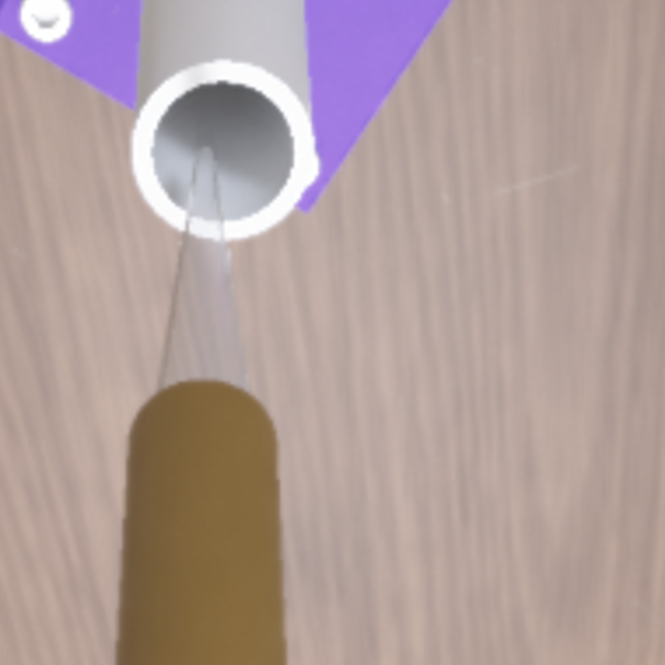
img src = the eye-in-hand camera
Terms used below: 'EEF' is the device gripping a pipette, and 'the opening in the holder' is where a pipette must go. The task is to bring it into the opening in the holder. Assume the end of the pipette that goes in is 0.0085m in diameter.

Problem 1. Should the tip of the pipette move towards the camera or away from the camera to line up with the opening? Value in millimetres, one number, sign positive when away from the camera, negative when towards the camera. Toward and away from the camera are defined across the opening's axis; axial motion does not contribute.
-0.1
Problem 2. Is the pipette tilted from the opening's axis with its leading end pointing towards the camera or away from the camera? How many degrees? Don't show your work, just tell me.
3° away
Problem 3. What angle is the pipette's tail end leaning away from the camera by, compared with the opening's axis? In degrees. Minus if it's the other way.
-3
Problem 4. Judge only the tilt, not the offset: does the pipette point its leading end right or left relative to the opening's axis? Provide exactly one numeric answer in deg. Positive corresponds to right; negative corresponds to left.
0
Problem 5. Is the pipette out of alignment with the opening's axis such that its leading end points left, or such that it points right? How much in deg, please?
0°
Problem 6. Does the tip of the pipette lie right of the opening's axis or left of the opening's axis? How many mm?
1.8 mm left
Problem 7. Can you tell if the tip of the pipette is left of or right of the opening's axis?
Left
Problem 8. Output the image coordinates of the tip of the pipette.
[204, 155]
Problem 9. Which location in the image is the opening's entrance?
[222, 154]
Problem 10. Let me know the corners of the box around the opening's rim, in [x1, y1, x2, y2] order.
[151, 81, 294, 222]
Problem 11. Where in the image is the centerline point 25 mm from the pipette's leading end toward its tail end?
[203, 284]
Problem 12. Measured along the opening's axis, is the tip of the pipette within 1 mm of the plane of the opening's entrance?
Yes
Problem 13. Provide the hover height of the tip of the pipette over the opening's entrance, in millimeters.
0.2
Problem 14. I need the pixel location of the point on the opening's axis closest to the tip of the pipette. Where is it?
[222, 155]
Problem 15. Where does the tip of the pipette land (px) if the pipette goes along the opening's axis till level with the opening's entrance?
[204, 154]
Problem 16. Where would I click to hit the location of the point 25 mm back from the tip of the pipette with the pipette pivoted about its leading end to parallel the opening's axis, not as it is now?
[203, 300]
